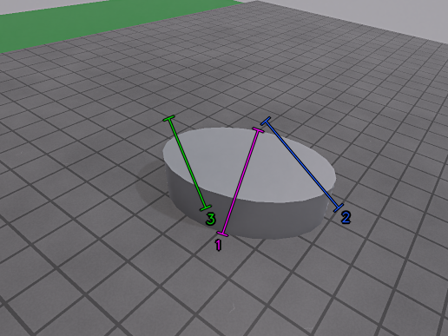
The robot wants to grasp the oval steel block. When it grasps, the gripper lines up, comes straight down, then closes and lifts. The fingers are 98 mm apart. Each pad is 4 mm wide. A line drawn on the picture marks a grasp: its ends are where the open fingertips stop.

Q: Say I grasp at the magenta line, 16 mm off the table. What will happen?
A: It's held firmly, and lifts cleanly.
